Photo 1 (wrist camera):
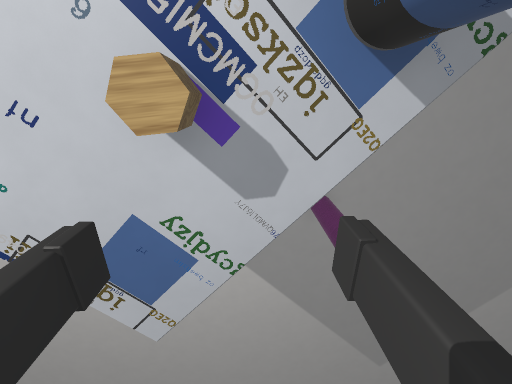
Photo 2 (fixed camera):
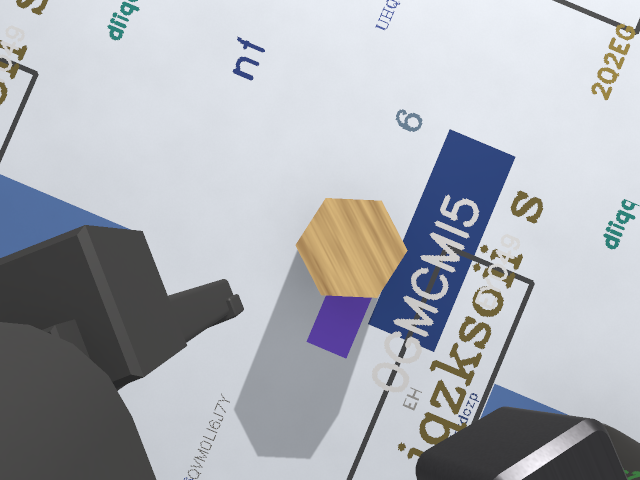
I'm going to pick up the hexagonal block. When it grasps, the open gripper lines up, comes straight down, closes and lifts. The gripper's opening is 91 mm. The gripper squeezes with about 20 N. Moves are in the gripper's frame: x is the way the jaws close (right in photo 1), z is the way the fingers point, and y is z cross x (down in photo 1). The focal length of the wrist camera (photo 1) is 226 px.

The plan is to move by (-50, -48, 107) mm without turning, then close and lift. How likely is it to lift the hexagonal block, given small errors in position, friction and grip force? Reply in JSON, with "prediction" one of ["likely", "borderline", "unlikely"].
{"prediction": "likely"}
